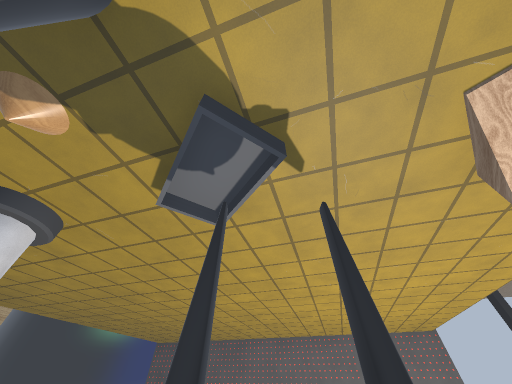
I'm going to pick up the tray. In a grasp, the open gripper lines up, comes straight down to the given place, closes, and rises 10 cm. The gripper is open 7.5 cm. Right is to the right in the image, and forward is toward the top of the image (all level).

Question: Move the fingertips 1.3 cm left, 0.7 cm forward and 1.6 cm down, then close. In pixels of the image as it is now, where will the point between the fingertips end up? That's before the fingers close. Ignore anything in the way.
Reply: (257, 185)

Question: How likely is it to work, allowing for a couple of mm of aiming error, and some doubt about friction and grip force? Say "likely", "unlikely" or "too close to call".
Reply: too close to call

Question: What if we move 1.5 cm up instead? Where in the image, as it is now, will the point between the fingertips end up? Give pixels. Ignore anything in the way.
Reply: (274, 220)
